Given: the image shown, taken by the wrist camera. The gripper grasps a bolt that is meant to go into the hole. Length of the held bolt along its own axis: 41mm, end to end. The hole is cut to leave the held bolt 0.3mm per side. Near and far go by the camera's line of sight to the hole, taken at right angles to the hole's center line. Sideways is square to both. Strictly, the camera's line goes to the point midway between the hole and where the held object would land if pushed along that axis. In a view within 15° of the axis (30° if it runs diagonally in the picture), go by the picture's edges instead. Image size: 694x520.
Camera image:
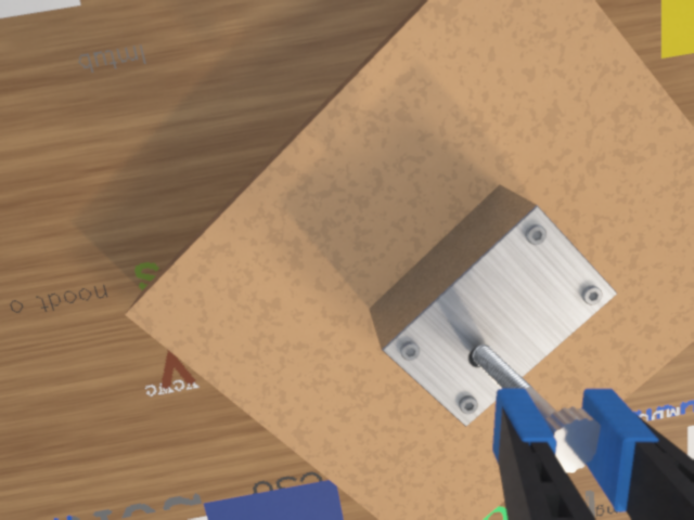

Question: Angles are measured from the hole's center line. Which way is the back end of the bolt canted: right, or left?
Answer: It's canted right.

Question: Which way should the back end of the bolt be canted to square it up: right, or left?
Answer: It should be canted left.

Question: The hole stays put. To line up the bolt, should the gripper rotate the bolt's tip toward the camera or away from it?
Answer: Rotate the tip 11° away from the camera.

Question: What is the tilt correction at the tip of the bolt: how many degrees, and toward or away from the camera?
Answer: 11° away from the camera

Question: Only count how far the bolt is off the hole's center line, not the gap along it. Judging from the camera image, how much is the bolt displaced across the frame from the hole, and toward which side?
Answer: 1.2 mm toward the right

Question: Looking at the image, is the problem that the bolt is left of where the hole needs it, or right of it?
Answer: It's right of it.
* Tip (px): (482, 353)
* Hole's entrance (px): (479, 357)
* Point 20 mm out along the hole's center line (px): (501, 392)
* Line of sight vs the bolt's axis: 42°
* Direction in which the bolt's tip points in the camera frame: [-0.29, -0.36, 0.89]
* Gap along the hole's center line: 2.2 mm
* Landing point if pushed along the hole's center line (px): (479, 350)
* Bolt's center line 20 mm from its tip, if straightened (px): (505, 389)
